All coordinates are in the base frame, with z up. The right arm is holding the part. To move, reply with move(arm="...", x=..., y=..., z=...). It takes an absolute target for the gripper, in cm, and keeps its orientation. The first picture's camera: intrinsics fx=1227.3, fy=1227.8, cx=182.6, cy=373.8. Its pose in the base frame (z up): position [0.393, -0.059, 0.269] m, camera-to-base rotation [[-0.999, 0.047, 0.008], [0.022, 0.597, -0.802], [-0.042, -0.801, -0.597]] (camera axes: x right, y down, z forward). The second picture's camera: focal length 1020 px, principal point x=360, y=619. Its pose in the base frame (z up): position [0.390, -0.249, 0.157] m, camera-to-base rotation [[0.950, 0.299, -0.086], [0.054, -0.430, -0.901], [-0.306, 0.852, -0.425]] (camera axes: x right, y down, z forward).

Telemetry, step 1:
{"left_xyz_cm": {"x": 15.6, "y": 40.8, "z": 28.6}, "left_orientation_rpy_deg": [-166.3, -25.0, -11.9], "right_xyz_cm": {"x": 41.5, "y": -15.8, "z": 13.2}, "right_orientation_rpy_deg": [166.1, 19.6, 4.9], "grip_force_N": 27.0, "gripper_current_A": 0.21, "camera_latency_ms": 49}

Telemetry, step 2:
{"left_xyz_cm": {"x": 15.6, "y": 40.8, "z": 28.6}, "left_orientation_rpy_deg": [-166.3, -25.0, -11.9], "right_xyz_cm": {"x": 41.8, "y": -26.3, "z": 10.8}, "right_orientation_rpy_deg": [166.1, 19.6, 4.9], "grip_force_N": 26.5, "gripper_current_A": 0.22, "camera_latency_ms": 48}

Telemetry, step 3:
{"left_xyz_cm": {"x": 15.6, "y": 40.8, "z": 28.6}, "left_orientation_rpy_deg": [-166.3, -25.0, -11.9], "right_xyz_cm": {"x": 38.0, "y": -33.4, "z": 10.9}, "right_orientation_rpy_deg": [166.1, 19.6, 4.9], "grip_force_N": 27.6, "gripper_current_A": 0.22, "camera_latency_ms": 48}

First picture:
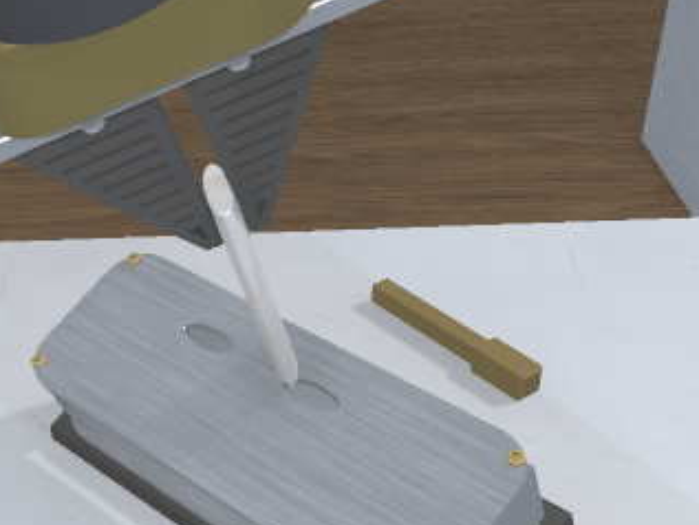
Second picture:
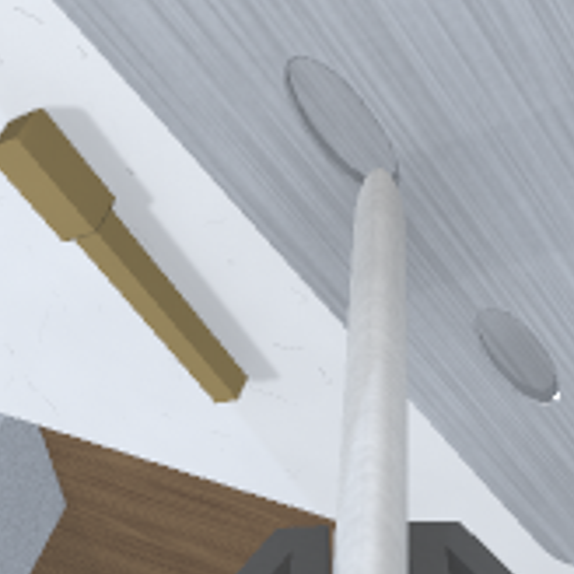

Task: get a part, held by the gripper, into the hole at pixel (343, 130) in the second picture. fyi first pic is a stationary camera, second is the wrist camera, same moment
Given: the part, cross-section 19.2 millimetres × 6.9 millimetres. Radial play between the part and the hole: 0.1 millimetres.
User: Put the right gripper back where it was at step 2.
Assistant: move(arm="right", x=41.8, y=-26.3, z=10.8)
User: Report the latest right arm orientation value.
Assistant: [166.1, 19.6, 4.9]
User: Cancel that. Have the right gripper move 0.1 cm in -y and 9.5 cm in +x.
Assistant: move(arm="right", x=47.5, y=-33.5, z=10.9)
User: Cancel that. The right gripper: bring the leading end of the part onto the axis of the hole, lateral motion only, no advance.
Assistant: move(arm="right", x=37.4, y=-32.1, z=10.7)
